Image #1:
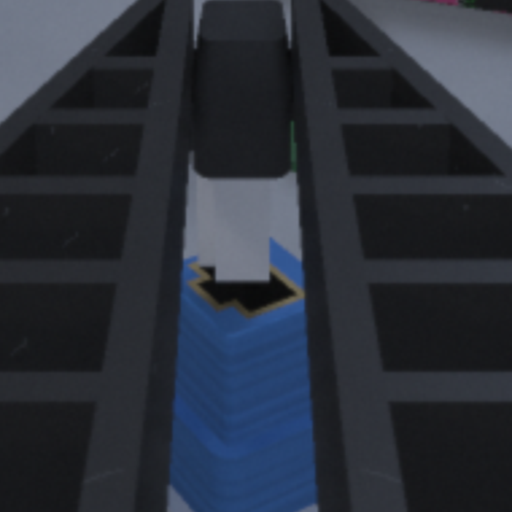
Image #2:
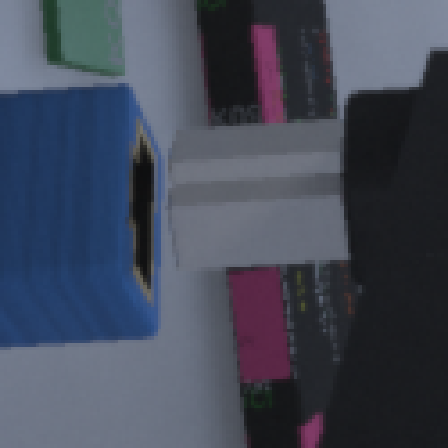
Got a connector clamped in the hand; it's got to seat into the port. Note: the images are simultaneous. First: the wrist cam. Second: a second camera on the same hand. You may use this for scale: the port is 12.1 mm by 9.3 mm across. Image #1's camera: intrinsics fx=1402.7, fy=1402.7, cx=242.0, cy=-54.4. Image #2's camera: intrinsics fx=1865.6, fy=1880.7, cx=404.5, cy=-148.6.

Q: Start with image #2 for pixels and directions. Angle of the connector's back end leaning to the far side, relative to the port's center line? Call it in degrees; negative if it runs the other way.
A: 0.0
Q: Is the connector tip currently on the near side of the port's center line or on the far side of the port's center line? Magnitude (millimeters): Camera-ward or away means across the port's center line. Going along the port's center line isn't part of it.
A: far side, 0.1 mm
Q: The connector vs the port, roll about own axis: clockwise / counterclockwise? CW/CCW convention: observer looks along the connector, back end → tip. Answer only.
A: clockwise
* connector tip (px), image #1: (242, 256)
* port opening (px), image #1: (247, 280)
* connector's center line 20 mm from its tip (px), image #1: (242, 112)
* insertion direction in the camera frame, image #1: [0.00, 0.94, 0.34]
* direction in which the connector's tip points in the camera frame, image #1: [0.00, 0.94, 0.34]
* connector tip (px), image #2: (179, 199)
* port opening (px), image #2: (144, 211)
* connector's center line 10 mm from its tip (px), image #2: (292, 191)
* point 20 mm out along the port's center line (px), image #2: (371, 195)
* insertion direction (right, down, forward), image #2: [-1.00, 0.08, 0.03]
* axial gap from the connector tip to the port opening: 3.1 mm
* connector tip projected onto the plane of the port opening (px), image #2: (144, 201)
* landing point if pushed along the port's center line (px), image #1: (242, 277)
